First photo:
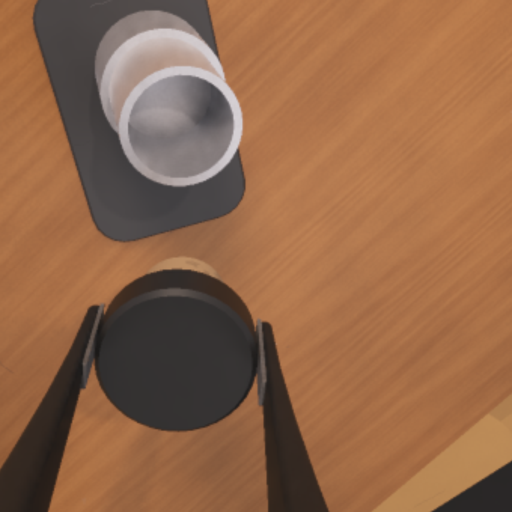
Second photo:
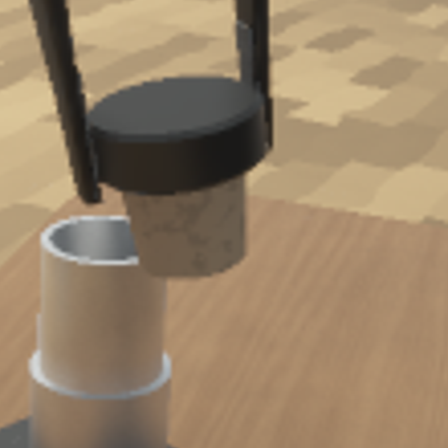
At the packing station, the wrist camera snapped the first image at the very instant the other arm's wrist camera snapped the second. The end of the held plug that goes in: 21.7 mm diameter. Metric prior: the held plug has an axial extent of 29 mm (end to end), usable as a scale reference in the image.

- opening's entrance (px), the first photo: (181, 127)
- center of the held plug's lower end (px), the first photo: (182, 297)
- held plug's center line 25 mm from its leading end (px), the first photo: (176, 355)
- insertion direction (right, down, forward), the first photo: [-0.21, -0.41, 0.89]
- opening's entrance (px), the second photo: (105, 239)
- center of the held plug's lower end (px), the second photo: (193, 254)
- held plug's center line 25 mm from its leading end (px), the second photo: (175, 124)
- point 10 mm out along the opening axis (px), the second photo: (107, 192)
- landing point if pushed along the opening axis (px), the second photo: (189, 307)
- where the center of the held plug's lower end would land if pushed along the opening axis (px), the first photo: (175, 276)
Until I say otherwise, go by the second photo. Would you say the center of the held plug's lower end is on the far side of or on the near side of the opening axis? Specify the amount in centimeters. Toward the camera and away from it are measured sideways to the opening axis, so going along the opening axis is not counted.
near side, 3.06 cm
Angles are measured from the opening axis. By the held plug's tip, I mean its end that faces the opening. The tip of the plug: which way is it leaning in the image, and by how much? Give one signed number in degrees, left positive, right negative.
-11°
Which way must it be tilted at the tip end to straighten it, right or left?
left
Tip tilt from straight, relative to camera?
3° away from the camera.
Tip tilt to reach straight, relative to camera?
3° toward the camera.
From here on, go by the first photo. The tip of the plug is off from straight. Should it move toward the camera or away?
toward
